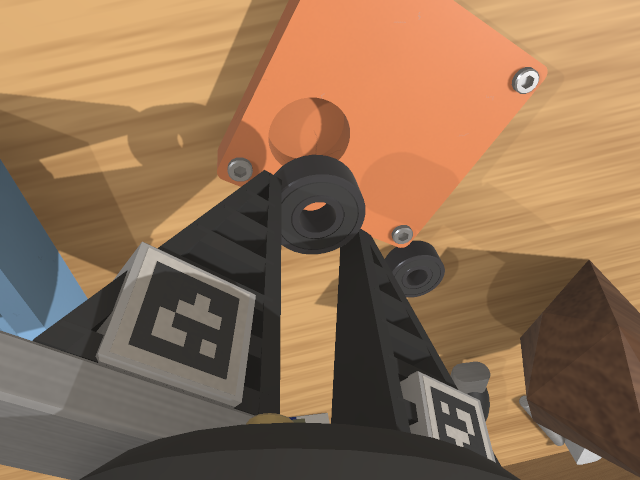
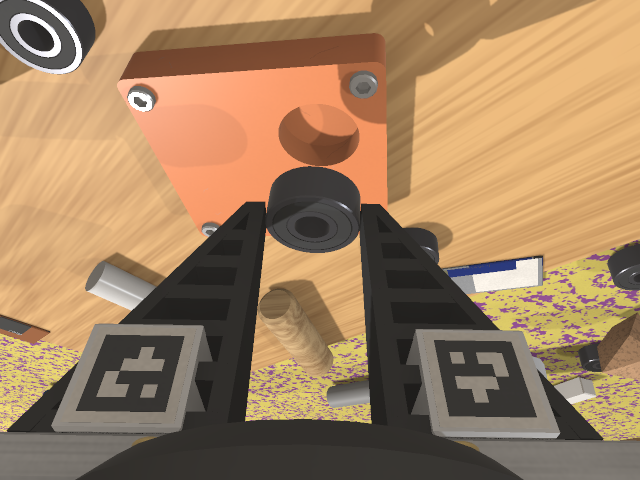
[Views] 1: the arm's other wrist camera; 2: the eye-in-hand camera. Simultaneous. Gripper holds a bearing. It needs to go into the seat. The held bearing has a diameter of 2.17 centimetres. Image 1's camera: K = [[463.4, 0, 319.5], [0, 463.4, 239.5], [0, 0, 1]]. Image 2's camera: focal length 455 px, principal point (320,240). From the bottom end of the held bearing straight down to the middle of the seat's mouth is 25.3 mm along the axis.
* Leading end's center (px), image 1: (312,196)
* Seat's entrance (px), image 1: (309,137)
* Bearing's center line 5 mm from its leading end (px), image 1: (315,208)
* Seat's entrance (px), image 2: (318,137)
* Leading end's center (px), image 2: (315,198)
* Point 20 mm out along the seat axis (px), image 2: (313,191)
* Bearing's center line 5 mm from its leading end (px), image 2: (313,214)
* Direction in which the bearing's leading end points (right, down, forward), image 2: [0.07, -0.81, 0.58]
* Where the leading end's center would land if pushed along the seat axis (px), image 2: (322,127)
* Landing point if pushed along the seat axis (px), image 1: (299,145)
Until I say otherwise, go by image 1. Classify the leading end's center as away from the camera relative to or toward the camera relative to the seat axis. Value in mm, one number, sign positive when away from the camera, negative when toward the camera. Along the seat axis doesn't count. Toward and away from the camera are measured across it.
+1.5
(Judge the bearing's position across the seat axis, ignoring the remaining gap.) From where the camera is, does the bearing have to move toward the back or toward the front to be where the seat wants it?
front
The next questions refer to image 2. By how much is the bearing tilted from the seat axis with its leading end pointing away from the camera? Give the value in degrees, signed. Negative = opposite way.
0
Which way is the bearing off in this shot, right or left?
It's off to the right.
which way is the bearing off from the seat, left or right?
right
